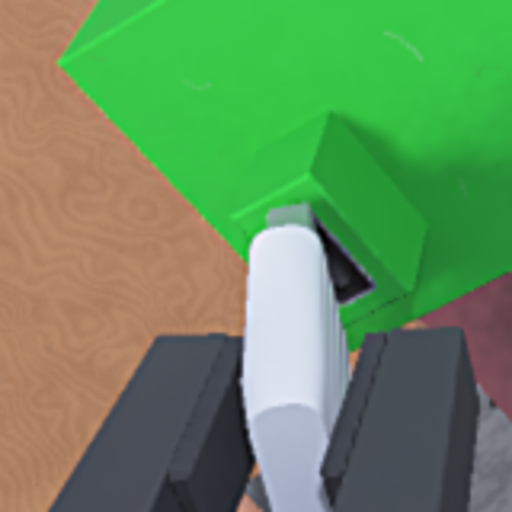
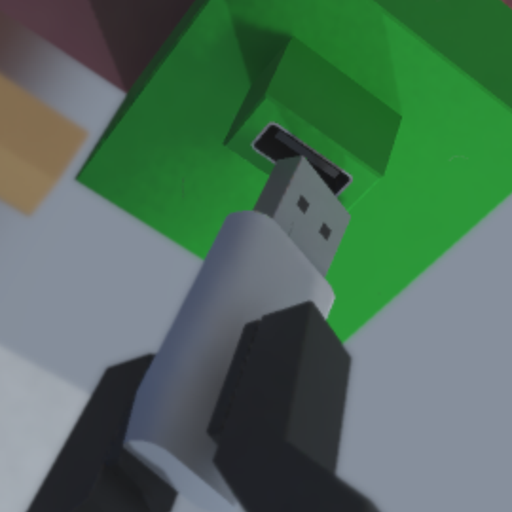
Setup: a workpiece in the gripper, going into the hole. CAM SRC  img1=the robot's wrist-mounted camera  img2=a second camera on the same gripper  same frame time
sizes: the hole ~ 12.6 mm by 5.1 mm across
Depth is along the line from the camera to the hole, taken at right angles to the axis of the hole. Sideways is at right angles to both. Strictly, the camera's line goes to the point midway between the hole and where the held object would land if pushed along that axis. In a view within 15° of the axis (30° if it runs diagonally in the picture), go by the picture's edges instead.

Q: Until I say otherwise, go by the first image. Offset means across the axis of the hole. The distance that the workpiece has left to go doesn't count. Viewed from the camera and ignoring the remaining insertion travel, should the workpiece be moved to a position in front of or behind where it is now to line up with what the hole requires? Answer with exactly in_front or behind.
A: behind

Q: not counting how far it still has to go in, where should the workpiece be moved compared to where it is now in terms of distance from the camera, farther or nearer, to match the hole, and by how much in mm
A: farther, 1.8 mm

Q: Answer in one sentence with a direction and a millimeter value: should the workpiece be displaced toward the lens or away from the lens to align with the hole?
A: It should be displaced 1.8 mm away from the lens.

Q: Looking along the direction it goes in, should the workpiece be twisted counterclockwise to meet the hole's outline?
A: Yes.

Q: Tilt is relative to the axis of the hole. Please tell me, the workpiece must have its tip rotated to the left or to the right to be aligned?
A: To the right.

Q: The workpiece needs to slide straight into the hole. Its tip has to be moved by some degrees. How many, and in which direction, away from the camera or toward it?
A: 11 degrees, toward the camera.

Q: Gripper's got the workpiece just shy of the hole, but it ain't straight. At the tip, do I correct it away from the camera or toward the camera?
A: Toward

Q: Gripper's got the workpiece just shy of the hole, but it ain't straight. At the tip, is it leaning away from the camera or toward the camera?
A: Away

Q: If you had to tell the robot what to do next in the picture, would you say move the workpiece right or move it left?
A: I'd say move it right.
